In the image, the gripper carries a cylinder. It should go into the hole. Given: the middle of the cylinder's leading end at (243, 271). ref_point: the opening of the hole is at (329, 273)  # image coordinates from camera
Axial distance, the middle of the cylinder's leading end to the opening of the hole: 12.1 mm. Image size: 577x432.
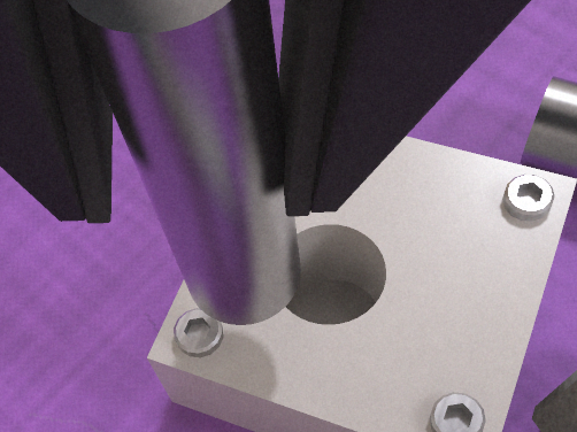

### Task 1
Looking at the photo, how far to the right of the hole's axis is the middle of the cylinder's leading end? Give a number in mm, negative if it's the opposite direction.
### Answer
-11.0
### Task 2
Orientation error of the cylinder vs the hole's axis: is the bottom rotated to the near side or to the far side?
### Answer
far side
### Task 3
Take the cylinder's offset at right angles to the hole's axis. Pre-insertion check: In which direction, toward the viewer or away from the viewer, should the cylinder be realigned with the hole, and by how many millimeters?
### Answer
Away from the viewer, 4.3 mm
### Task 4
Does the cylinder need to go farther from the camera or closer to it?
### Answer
Farther from the camera, by 4.3 mm.
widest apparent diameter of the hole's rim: 113 px
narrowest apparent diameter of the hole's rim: 100 px
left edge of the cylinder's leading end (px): (186, 279)
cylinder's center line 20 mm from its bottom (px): (221, 189)
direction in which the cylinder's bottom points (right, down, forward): [0.12, 0.37, 0.92]
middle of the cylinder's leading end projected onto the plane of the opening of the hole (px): (253, 312)
